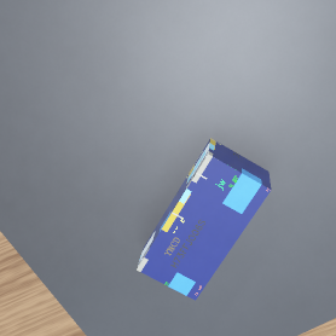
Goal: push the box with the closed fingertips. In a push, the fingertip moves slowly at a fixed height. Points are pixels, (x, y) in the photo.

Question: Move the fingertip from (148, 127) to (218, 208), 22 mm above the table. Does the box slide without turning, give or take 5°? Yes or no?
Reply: No
